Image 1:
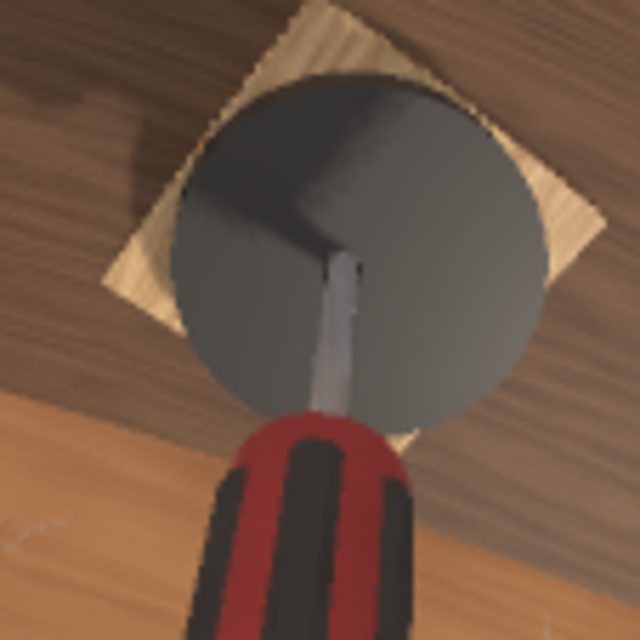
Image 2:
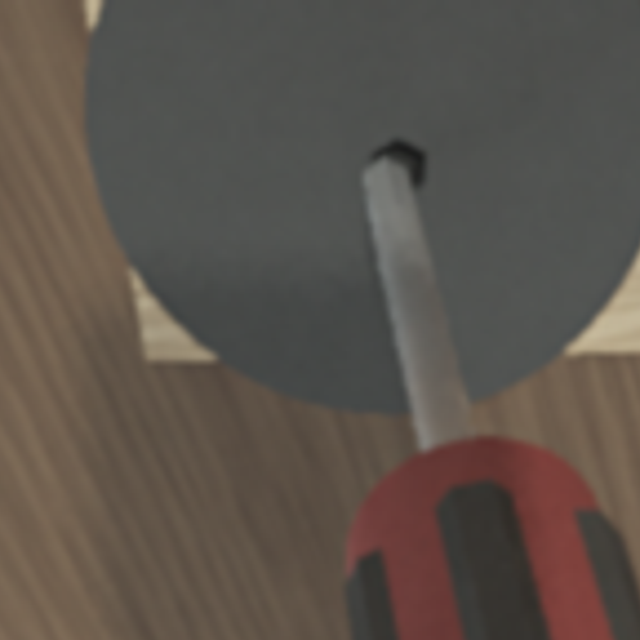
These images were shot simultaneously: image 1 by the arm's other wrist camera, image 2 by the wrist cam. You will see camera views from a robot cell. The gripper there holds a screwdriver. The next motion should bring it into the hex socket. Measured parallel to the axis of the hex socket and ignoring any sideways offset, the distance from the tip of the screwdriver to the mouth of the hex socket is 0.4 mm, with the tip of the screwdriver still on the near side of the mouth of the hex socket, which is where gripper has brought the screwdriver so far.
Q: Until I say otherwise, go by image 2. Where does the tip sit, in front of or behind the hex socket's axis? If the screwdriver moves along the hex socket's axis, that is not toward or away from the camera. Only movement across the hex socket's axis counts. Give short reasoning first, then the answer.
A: Image 2: tip at (385, 180), hex socket at (399, 169)
Image 1: tip at (343, 263), hex socket at (342, 273)
Let g be the gap along the axis, d the offset away from image 2's camera, and s the offset to the right in image 2
s ≈ -1.3 mm
In image 2 it looks 1.1 mm out along the axis: 0.41 g + 0.91 d + 0.01 s = 1.1
In image 1 it looks -1.4 mm out along the axis: 0.31 g - 0.8 d + 0.51 s = -1.4
Solving: g = 0.4 mm, d = 1.1 mm
Final answer: behind
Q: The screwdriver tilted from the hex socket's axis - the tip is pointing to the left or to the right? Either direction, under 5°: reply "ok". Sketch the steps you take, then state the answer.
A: Tip at (385, 180)
50 mm back along its center line: (456, 471)
If it were straight, that would be at (358, 468)
The difference has a component of 97.3 px to the right
At about 12.6 px/mm, that's 97.3 / 12.6 = 7.7 mm
Its back end leans asin(7.7 / 50) = 9° that way, so its tip points to the left
Final answer: left
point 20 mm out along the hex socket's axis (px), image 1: (351, 319)
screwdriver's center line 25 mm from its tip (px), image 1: (335, 340)
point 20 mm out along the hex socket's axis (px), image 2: (391, 270)
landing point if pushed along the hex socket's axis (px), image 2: (385, 178)
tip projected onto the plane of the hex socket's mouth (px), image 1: (343, 263)
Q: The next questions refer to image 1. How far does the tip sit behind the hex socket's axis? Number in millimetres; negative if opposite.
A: -1.6
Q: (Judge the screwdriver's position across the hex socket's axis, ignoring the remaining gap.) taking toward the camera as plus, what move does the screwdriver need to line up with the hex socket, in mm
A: -1.6 mm
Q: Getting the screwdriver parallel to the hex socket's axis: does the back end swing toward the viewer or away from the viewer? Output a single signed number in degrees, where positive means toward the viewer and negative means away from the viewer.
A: 5
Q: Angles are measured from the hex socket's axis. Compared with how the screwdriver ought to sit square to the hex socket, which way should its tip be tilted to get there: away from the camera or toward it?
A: Away from the camera
